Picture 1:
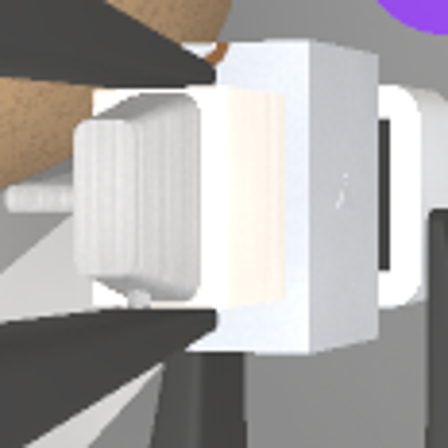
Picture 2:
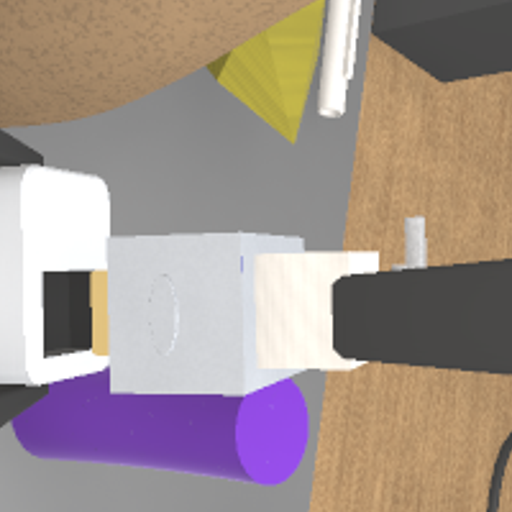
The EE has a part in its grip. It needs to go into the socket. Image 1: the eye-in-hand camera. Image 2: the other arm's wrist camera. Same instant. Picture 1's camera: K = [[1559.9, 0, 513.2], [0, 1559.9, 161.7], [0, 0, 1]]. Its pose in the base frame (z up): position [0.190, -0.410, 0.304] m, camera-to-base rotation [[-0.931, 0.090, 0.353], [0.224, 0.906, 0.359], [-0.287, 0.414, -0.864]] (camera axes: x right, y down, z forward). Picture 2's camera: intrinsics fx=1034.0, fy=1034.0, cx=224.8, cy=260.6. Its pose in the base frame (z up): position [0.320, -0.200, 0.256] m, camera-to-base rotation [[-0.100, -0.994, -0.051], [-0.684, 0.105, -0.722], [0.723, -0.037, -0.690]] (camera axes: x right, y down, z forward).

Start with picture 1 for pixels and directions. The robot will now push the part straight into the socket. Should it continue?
Yes. It's lined up and straight, so push it straight in.
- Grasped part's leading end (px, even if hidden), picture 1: (318, 195)
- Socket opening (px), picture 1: (344, 195)
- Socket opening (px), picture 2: (74, 311)
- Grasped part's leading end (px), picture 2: (118, 310)
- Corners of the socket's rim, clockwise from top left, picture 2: (41, 271), (101, 270), (103, 347), (44, 358)
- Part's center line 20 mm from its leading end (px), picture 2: (219, 308)
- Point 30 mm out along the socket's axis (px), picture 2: (223, 309)
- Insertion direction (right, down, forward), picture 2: [-0.95, 0.03, 0.32]
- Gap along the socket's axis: 0.91 cm
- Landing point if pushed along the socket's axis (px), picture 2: (74, 310)
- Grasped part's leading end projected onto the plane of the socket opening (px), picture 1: (343, 195)
